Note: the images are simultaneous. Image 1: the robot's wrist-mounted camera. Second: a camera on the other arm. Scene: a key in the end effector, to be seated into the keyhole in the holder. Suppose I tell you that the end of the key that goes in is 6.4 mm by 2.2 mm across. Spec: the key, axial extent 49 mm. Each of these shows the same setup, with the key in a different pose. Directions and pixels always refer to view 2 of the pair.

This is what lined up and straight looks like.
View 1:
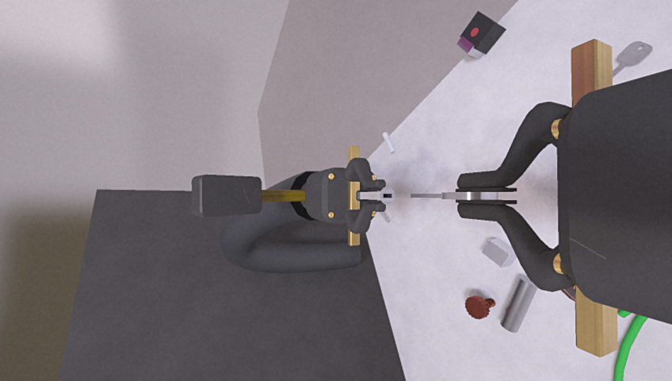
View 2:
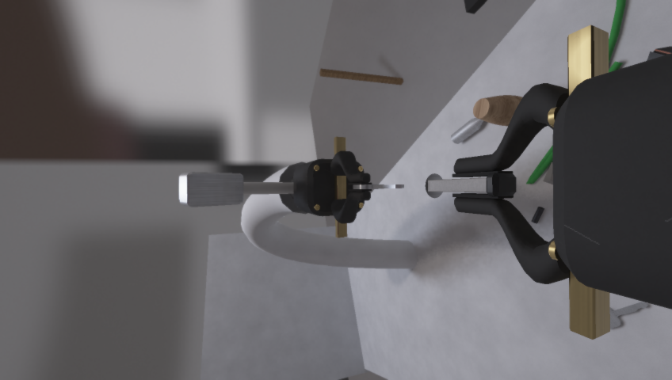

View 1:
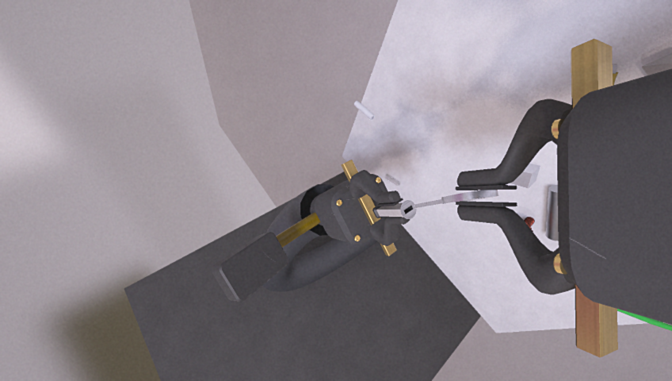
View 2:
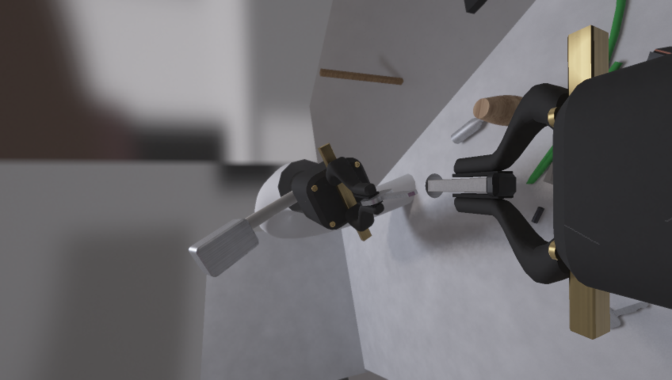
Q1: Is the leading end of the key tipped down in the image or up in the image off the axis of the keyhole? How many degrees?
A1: 6° up
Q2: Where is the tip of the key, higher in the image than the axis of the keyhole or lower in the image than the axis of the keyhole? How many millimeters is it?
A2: 3.3 mm lower
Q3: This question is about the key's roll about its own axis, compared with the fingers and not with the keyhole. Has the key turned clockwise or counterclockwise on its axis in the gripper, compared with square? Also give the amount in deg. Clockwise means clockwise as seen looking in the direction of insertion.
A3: 5° counterclockwise
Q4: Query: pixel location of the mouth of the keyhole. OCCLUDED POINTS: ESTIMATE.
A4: [434, 185]

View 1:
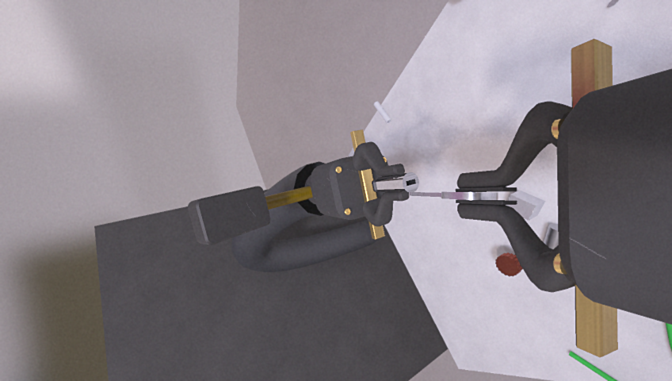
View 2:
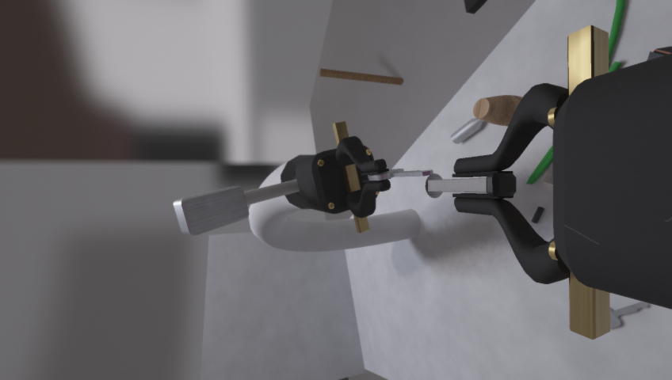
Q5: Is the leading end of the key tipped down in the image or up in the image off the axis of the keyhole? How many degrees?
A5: 2° down
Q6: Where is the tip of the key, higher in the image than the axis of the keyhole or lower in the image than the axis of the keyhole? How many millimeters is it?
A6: 6.7 mm higher
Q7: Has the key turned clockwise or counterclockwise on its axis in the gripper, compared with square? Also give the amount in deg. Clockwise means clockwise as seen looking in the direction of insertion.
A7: 0°
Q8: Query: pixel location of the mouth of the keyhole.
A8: [434, 185]

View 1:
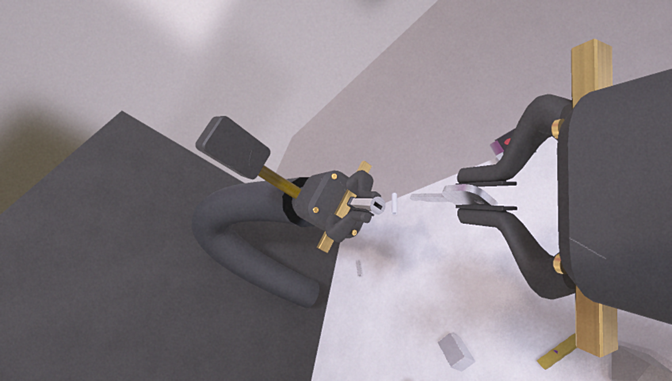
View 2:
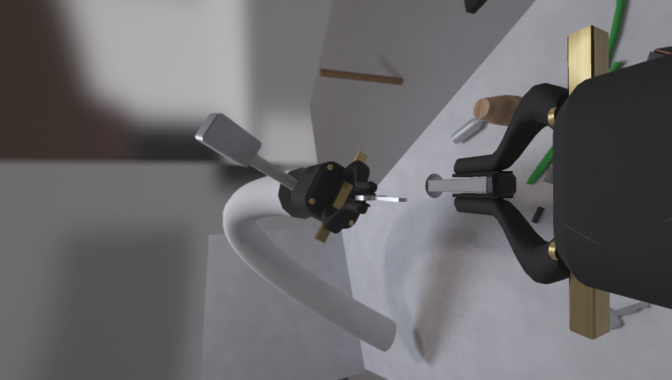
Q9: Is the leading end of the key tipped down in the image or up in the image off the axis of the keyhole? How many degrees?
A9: 0°
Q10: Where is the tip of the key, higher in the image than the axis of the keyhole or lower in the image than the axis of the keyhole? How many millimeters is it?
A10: 8.1 mm lower
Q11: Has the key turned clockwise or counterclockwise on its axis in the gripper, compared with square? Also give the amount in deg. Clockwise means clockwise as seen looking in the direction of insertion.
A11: 29° clockwise
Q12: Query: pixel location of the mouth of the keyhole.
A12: [434, 185]

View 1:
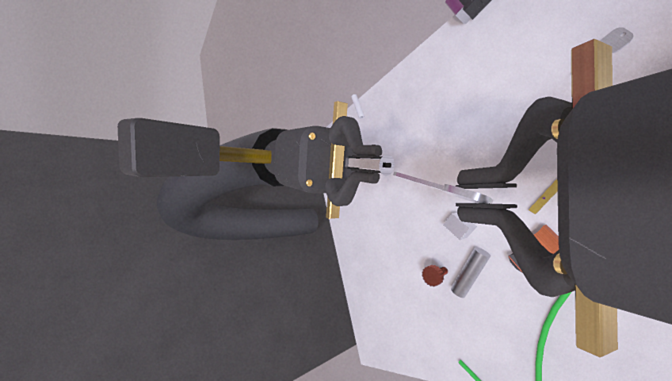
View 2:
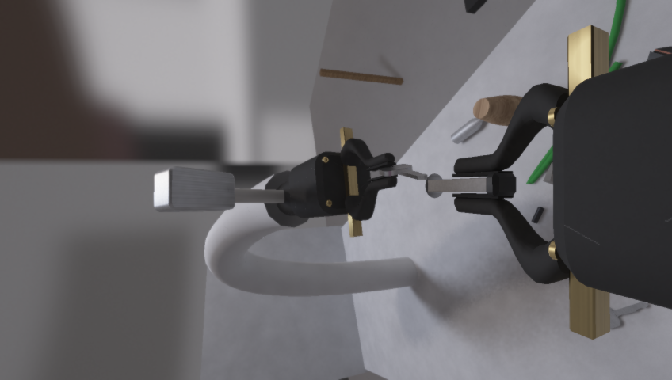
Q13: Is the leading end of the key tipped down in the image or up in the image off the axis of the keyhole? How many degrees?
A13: 9° down
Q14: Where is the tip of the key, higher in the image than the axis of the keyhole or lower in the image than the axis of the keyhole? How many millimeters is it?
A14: 4.5 mm higher
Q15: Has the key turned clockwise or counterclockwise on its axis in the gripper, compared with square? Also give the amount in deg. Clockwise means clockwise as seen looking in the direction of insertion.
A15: 9° clockwise
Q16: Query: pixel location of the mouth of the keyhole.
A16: [434, 185]
